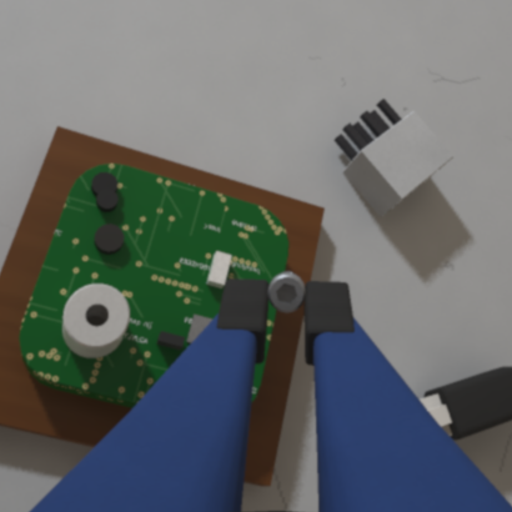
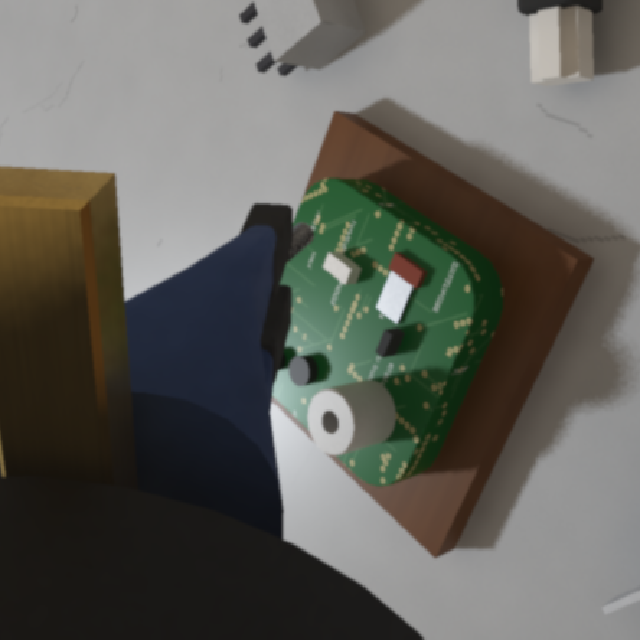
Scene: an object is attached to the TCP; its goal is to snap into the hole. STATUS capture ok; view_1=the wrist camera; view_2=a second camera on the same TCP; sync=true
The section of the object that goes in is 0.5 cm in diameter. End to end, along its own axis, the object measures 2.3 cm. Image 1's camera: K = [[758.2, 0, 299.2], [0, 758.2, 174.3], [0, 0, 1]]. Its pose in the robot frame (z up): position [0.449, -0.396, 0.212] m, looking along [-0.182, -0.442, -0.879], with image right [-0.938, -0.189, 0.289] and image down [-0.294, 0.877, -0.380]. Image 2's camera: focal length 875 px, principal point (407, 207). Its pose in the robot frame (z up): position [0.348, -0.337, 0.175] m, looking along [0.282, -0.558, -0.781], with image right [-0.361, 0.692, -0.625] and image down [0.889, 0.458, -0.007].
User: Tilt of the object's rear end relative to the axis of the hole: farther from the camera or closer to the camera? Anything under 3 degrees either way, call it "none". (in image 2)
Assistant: Closer
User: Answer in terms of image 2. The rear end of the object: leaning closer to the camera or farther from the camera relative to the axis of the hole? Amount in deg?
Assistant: 13 degrees closer
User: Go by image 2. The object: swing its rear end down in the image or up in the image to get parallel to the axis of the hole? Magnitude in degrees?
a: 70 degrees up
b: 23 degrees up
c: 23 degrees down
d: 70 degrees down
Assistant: b
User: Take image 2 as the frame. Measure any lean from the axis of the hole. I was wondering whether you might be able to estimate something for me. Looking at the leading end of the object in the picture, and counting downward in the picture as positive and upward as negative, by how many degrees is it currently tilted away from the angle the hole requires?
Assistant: -23°
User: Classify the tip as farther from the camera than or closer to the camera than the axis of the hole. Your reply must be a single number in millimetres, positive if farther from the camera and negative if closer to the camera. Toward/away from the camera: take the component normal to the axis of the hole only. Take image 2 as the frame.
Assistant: -11.6
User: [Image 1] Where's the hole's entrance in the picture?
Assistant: (97, 315)
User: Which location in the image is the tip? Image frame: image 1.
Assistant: (287, 281)
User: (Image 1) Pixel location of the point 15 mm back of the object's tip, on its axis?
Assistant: (286, 289)
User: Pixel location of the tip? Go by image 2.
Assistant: (304, 233)
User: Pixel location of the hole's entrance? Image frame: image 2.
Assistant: (330, 422)
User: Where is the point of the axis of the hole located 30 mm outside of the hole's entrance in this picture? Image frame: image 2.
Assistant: (223, 450)
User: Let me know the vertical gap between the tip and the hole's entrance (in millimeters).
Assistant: 12.0
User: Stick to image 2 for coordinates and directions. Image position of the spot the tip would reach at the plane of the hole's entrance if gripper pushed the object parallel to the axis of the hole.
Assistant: (343, 232)
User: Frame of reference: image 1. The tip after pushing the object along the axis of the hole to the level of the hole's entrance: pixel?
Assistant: (273, 294)
